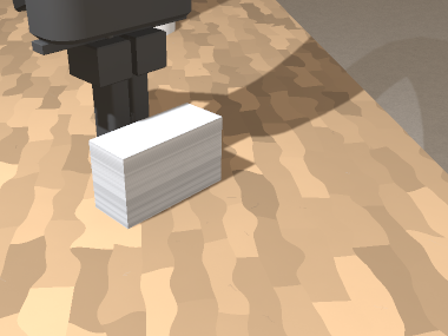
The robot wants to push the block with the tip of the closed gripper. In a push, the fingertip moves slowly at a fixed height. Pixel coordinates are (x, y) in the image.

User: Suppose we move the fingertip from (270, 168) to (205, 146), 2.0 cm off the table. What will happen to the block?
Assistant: It slides, and turns counterclockwise by about 25° (seen from above).
